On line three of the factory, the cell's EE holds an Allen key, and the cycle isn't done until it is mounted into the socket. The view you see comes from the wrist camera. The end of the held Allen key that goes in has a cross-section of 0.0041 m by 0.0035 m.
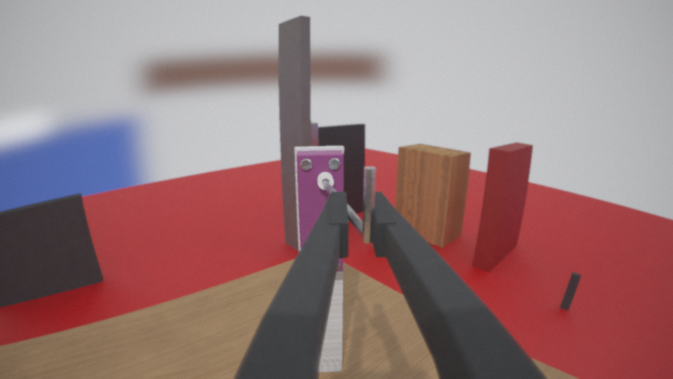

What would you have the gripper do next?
Tilt the Allen key's back end 9° left, pivoting on its tip. Then slide it straight in.
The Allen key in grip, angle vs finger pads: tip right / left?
left
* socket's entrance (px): (325, 182)
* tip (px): (325, 183)
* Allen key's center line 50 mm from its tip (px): (350, 214)
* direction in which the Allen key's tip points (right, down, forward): [-0.24, -0.28, 0.93]
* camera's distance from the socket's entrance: 18.5 cm
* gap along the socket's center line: 1.3 mm
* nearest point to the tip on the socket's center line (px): (325, 182)
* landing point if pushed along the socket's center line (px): (325, 182)
